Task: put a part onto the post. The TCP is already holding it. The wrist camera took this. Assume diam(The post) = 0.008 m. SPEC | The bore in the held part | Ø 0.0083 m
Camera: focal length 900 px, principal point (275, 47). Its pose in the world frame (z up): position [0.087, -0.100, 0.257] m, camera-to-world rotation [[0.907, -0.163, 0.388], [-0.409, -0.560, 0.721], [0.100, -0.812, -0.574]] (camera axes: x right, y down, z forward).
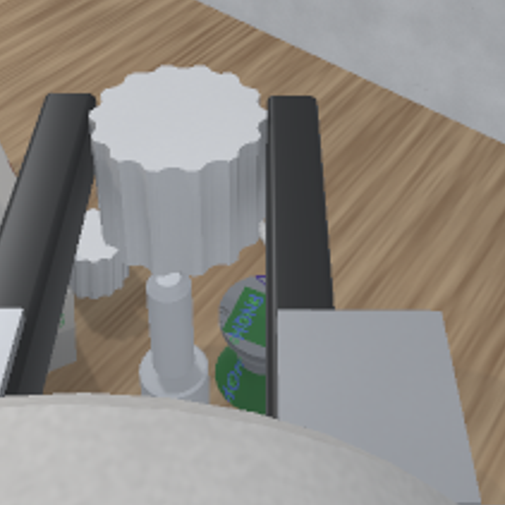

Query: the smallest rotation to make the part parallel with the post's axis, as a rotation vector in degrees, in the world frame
[1, 0, 0]

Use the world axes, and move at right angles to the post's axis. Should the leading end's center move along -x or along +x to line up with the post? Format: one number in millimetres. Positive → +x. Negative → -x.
0

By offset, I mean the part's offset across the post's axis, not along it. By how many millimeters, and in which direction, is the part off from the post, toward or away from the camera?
11 mm toward the camera

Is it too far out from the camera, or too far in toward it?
Too far in toward the camera, 11 mm.

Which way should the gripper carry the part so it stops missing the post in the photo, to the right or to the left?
It should carry it to the left.
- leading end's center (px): (183, 215)
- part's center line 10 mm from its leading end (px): (180, 164)
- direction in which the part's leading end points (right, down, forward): [-0.02, 0.84, 0.54]
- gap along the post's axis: 25 mm
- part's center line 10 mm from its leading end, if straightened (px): (180, 165)
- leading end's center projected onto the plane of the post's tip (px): (188, 324)
